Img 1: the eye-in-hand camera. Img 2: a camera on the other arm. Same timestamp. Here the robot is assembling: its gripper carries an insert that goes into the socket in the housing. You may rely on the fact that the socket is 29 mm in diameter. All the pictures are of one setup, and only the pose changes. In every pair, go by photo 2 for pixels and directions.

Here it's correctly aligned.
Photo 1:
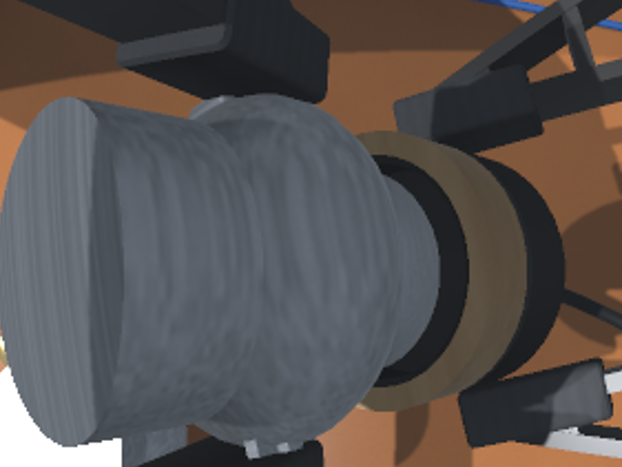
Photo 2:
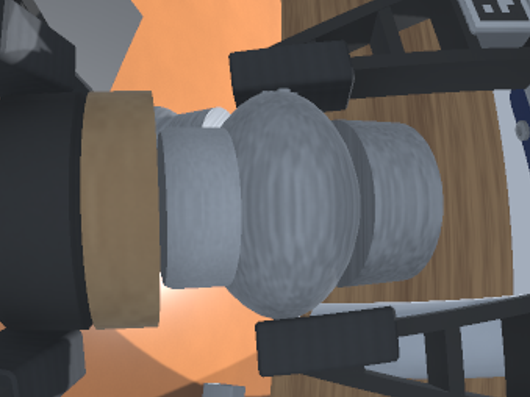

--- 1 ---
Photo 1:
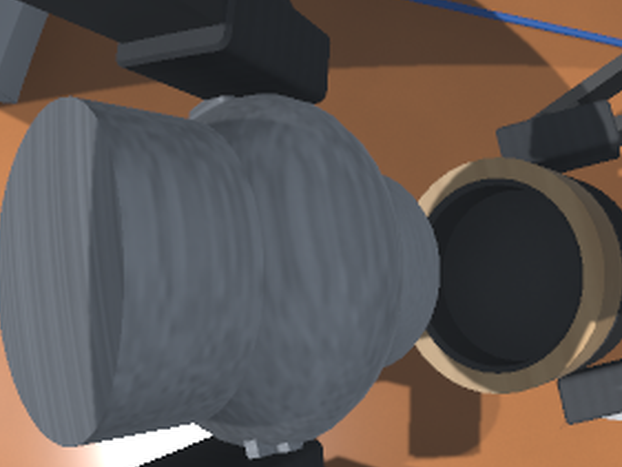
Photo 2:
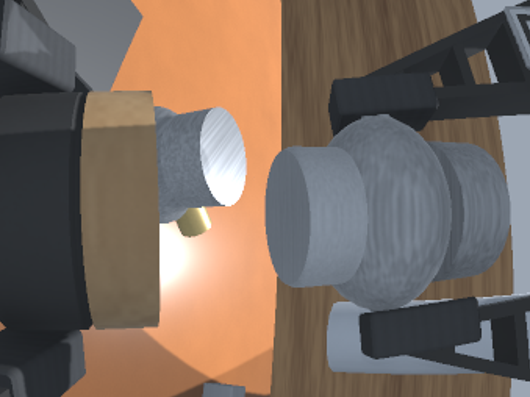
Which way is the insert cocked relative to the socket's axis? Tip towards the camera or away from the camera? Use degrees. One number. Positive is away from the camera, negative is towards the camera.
0
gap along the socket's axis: 24 mm

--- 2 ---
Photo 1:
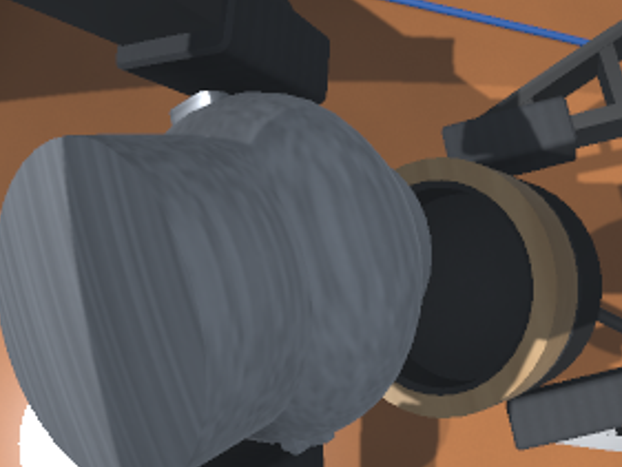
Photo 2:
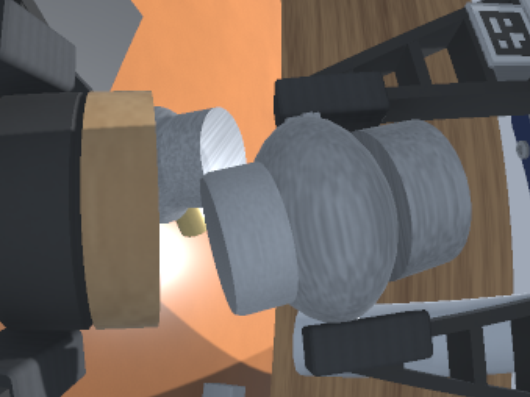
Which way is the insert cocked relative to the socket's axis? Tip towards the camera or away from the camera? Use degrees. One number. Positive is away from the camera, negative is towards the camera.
+4
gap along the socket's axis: 11 mm

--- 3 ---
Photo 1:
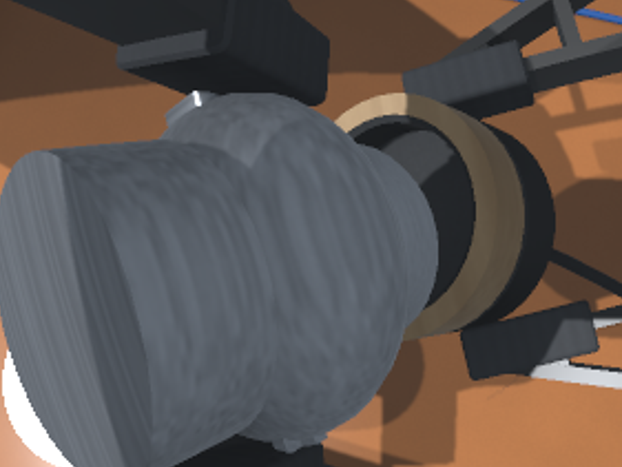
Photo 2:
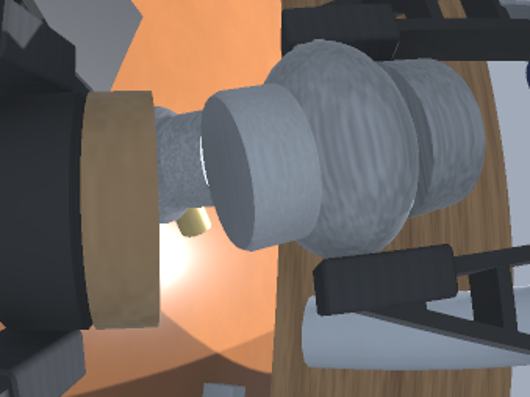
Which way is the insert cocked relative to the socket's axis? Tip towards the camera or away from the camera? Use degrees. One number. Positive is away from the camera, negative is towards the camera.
-4
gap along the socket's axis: 11 mm

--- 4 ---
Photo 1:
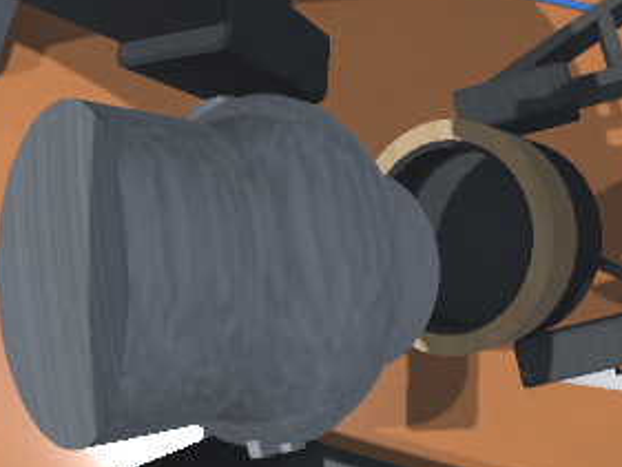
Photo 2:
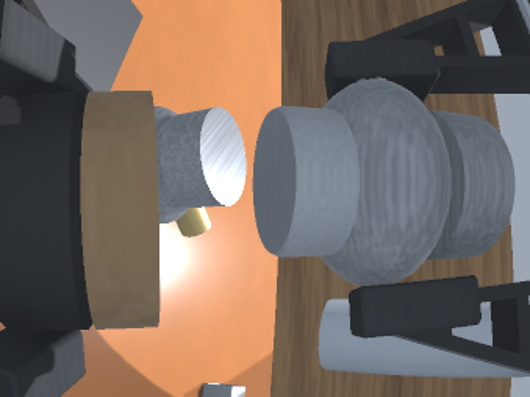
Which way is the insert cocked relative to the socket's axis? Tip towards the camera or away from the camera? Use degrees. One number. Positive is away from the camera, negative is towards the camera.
+1
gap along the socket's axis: 20 mm

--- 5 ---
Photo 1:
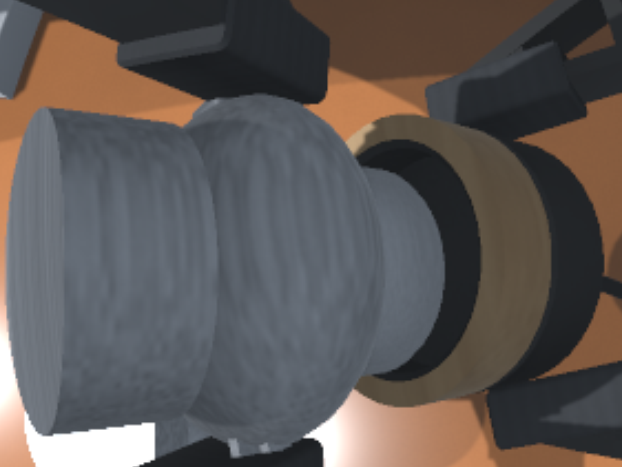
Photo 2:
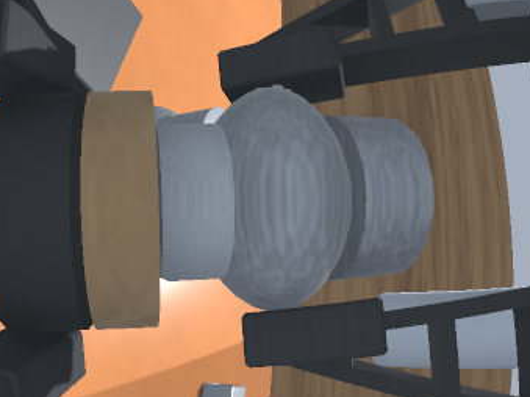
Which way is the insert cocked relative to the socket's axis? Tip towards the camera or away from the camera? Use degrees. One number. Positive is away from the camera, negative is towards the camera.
0
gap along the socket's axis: 1 mm
